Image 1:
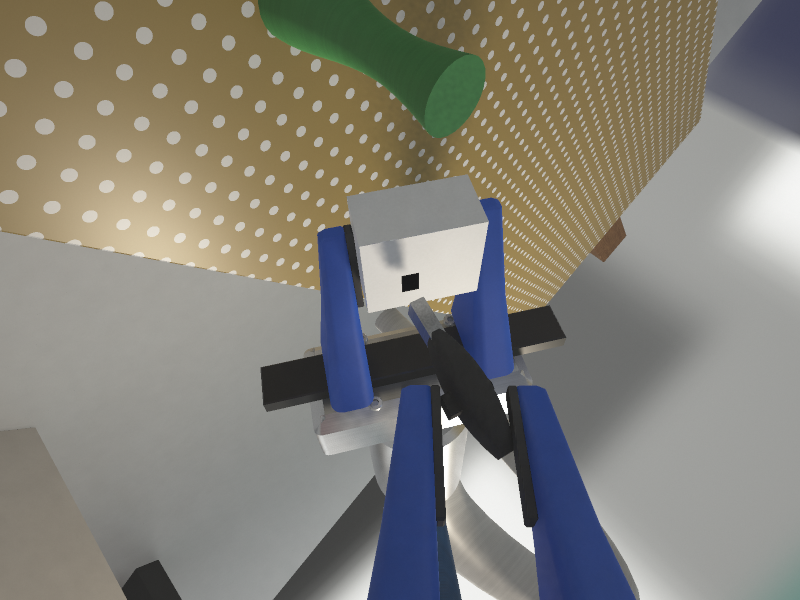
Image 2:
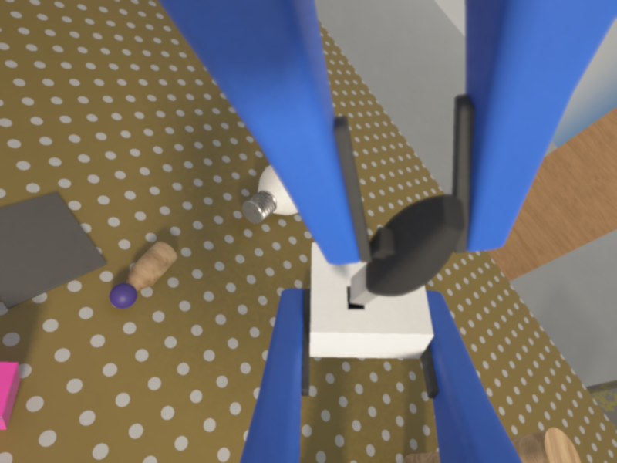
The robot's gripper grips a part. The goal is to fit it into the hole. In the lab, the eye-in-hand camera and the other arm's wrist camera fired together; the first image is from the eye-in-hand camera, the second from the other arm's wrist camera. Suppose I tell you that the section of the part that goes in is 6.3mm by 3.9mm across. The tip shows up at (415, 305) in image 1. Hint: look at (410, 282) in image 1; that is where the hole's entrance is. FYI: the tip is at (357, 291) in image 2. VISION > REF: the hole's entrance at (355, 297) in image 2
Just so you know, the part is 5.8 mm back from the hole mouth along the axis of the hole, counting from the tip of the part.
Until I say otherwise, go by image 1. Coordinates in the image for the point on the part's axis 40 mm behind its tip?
(505, 452)

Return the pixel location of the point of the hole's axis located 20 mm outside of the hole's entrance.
(431, 351)

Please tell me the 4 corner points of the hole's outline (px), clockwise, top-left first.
(402, 276), (418, 273), (418, 288), (402, 291)

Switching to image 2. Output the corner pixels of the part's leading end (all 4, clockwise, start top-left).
(350, 278), (364, 280), (364, 305), (349, 303)

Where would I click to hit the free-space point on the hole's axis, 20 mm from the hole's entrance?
(364, 254)

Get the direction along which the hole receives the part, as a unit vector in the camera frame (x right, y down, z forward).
[0.00, 0.61, 0.80]

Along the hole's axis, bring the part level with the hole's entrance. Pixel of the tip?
(355, 302)

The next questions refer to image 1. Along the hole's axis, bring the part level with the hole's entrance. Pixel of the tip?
(409, 286)

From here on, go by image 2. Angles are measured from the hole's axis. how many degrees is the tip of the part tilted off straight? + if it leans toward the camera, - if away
-5.9°

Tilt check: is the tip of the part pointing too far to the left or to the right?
left

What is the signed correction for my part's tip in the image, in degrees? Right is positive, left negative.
17.4°

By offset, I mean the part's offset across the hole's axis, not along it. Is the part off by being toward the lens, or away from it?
Toward the lens, 1.5 mm.

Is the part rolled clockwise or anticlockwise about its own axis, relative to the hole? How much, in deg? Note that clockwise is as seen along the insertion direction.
clockwise, 1.7°

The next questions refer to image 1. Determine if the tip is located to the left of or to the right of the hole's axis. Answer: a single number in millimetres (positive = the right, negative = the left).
-0.4

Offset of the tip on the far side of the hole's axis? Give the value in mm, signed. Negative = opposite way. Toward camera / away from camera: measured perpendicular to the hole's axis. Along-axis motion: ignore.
1.5

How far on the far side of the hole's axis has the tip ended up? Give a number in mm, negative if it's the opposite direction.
1.5
